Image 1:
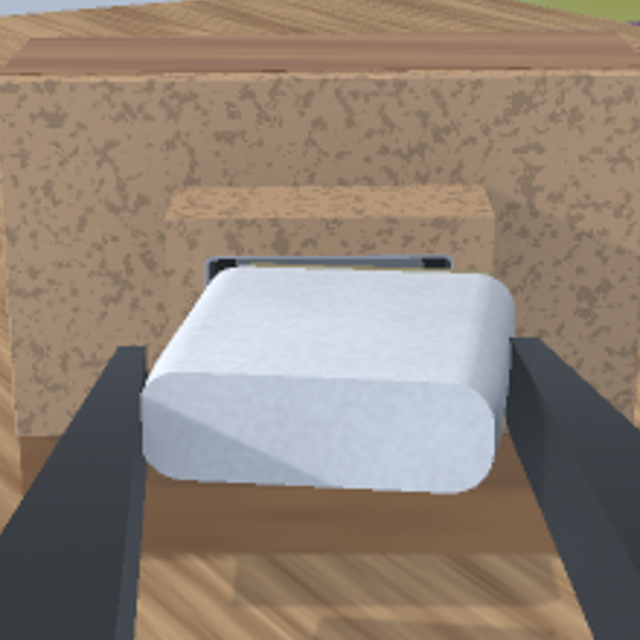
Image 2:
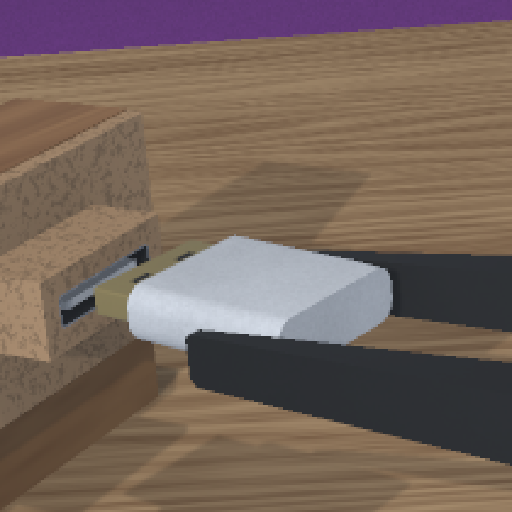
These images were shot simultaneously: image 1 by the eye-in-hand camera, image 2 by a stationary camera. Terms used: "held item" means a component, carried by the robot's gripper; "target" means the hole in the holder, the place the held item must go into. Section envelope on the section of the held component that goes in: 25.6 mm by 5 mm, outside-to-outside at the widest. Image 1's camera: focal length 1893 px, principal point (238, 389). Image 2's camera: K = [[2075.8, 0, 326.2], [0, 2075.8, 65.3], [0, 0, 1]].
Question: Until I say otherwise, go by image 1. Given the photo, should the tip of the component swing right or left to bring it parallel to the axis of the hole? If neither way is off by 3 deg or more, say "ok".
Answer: Left

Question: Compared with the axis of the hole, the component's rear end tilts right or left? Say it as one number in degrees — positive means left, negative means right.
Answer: 8

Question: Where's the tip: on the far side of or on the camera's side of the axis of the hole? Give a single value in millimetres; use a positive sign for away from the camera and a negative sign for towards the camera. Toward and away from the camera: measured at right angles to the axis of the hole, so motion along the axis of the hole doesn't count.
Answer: -0.6
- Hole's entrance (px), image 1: (329, 282)
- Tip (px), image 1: (369, 289)
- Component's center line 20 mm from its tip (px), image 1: (346, 349)
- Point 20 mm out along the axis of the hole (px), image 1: (330, 339)
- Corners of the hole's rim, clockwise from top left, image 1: (207, 259), (451, 257), (450, 305), (209, 307)
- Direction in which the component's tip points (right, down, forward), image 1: [0.18, -0.33, 0.93]
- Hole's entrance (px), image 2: (105, 285)
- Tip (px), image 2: (145, 275)
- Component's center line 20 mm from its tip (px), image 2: (232, 296)
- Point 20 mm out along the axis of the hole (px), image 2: (201, 299)
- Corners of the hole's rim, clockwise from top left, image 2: (59, 298), (146, 245), (149, 272), (62, 327)
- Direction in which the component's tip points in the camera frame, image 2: [-0.79, -0.11, 0.61]
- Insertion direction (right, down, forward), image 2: [-0.86, -0.07, 0.50]
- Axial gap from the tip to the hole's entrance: 5.5 mm
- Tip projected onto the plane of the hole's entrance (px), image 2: (119, 272)
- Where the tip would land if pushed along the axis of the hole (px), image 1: (368, 274)

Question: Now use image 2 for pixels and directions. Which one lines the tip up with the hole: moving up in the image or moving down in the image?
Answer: Down

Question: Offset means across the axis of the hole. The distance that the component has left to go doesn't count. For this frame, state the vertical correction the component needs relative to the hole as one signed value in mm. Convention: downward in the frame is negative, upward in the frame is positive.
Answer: -2.6 mm
